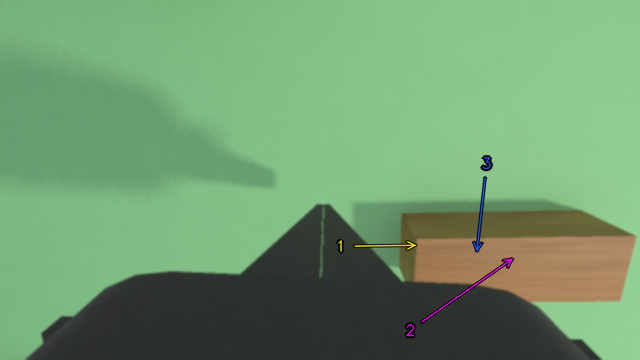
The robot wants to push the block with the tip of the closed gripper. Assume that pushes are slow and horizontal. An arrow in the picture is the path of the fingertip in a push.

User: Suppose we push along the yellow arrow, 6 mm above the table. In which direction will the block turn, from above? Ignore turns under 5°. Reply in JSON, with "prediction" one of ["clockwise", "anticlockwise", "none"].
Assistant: {"prediction": "none"}
